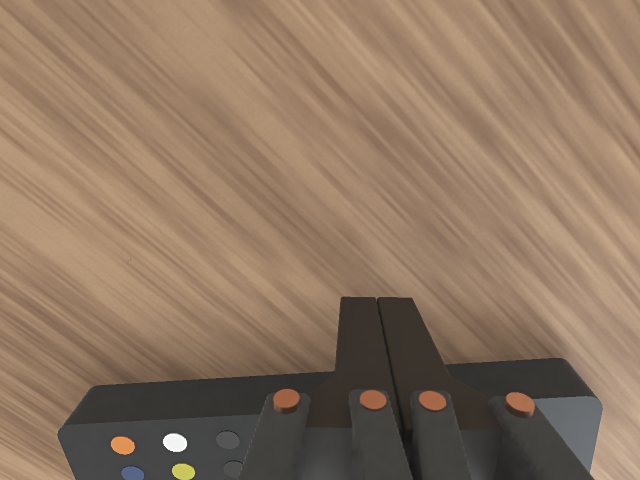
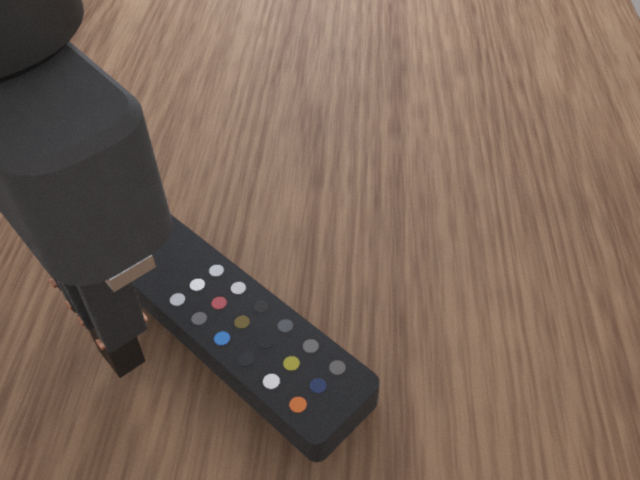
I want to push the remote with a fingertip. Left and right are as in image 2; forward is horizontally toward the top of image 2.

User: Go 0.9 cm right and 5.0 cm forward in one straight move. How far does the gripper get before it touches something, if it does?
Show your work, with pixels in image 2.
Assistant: Path of the gripper's tip: (122, 355) to (160, 269)
Height above the table: 1.1 cm to 1.1 cm
After 2.2 cm, a finger hits the remote at (139, 289).
Answer: About 2.2 cm
